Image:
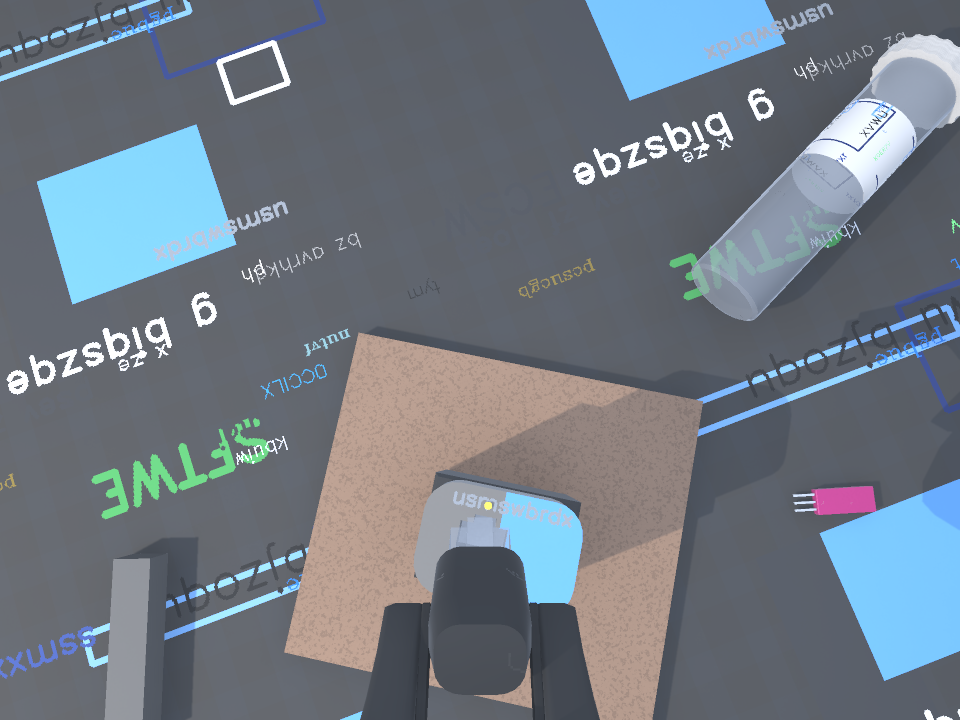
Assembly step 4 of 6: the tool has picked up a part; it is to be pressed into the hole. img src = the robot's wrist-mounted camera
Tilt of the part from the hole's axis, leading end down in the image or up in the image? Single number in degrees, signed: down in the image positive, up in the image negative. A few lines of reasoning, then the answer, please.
Leading end at (479, 542)
30 mm back along its center line: (479, 626)
If it were straight, that would be at (475, 566)
The difference has a component of 61.7 px down in the image
At about 6.63 px/mm, that's 61.7 / 6.63 = 9.3 mm
Its back end leans asin(9.3 / 30) = 18° that way, so its leading end points up in the image
=> -18
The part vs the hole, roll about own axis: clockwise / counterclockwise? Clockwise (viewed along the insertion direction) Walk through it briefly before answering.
Across its leading end, its midline runs from (451, 542) to (508, 542)
Matched to the hole, that would run from (451, 537) to (508, 548)
So it's rolled about 11° counterclockwise
=> counterclockwise
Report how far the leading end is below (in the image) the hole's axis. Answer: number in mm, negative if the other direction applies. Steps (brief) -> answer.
Leading end at (479, 542), hole at (481, 539)
Gap along the axis ≈ 37.6 mm
Pushed straight in, it lands at (483, 524)
Its miss has a component of 15.5 px up in the image
Scale that way ≈ 4.01 px/mm
Offset = 15.5 / 4.01 = 3.9 mm
=> -3.9
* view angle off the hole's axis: 7°
